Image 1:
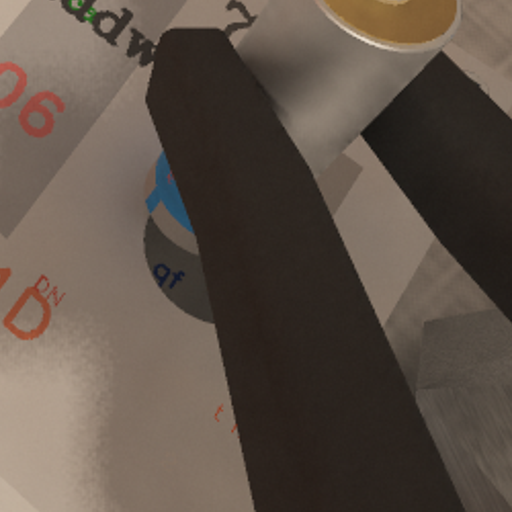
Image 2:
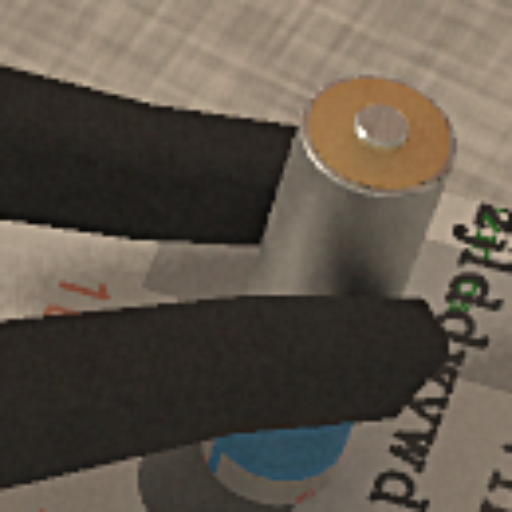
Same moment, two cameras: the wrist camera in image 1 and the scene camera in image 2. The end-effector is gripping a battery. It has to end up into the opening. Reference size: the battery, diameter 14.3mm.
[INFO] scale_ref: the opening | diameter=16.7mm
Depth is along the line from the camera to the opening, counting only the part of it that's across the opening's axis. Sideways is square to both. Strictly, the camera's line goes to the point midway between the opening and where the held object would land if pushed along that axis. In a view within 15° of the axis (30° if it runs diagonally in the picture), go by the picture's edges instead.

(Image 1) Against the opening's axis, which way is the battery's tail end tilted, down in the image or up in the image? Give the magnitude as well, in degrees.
Up, 8°
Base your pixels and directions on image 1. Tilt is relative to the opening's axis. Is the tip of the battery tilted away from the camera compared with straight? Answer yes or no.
no
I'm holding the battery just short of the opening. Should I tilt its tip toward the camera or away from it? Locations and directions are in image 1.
Away from the camera.
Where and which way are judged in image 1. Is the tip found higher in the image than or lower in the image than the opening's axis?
Higher
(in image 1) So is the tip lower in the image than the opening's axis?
No
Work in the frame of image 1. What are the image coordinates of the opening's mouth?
(211, 253)
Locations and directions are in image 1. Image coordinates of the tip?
(201, 204)
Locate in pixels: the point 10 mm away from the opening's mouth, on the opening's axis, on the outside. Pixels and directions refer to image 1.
(244, 236)
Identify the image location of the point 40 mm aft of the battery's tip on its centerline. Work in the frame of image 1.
(337, 39)
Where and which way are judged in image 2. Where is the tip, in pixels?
(269, 449)
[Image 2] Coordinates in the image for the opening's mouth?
(219, 479)
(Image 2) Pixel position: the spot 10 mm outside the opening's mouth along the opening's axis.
(221, 427)
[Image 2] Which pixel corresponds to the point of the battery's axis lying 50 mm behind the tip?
(379, 132)
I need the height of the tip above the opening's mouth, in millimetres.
1 mm
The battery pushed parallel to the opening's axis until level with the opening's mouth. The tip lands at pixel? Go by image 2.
(268, 456)
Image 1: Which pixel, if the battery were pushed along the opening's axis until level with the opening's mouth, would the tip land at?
(197, 206)
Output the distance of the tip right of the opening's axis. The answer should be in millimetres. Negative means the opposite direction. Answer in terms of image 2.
+5
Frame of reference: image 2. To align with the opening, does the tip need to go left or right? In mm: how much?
Left, 5 mm
